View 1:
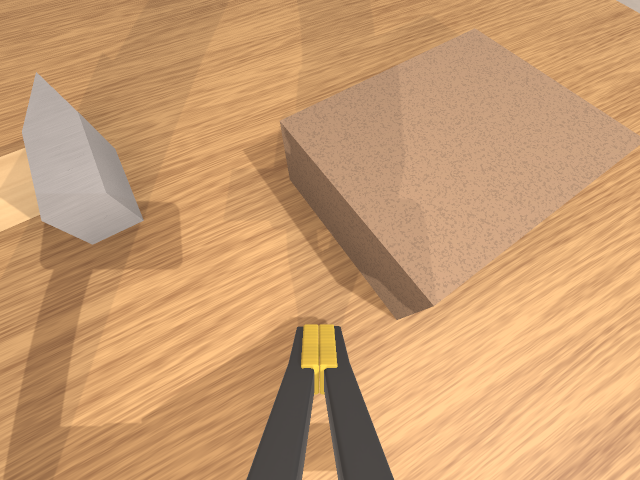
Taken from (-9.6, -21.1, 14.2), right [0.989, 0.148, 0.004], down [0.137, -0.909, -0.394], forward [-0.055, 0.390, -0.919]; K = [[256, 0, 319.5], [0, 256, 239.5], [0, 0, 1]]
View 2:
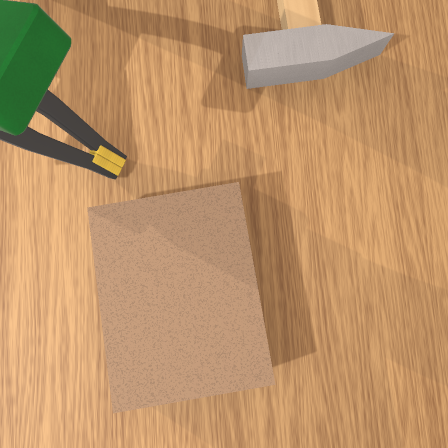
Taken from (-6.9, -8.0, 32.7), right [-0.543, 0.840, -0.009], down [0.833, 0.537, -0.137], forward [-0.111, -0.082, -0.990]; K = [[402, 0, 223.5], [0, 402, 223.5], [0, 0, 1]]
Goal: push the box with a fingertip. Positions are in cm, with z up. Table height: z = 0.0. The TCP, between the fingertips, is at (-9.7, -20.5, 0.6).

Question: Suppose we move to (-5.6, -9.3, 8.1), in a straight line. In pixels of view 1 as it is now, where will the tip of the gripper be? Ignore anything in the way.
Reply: (465, 38)

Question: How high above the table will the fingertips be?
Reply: 8.1 cm

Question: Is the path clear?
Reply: No
